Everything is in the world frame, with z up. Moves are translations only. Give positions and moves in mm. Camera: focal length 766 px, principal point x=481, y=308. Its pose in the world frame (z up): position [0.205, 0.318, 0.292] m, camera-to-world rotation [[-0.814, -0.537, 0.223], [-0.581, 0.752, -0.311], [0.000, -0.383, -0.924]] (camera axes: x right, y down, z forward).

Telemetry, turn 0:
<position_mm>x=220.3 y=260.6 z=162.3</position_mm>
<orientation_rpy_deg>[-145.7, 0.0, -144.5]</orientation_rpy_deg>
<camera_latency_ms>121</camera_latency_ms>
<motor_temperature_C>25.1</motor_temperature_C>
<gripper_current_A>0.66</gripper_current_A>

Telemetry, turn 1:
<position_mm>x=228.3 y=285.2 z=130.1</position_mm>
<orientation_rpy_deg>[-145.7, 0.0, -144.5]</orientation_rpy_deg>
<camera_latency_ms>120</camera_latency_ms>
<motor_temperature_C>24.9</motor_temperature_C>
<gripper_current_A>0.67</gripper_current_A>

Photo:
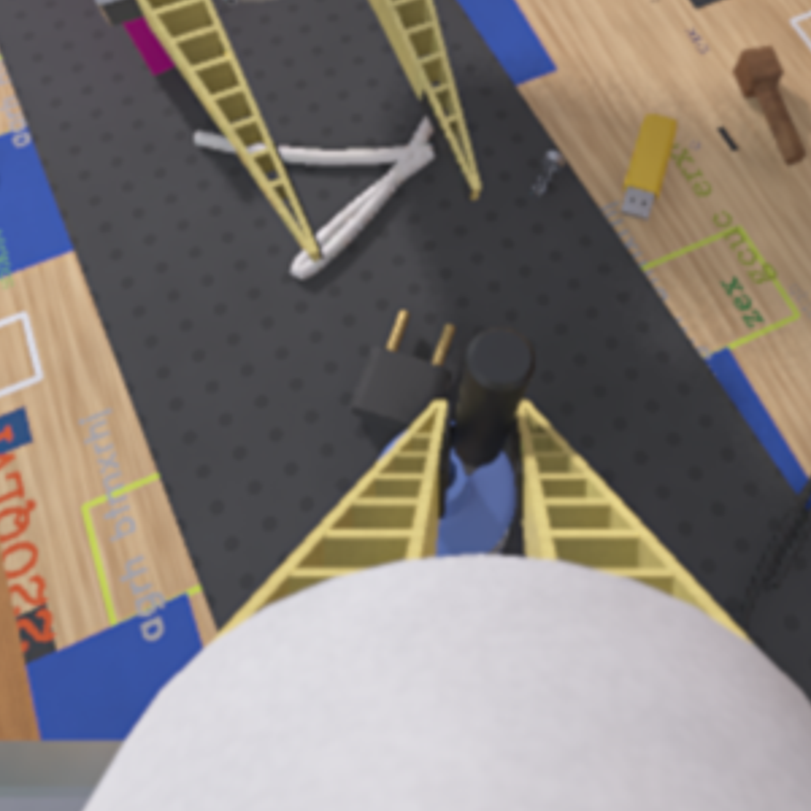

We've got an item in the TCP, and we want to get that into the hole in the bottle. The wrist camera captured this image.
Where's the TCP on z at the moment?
130.1 mm

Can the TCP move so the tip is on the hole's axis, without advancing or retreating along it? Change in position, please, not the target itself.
x=6.5 y=4.3 z=0.0

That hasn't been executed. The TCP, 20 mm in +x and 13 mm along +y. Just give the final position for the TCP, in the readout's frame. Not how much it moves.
x=248.3 y=298.2 z=130.1

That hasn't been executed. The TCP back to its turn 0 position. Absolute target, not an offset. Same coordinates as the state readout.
x=220.3 y=260.6 z=162.3
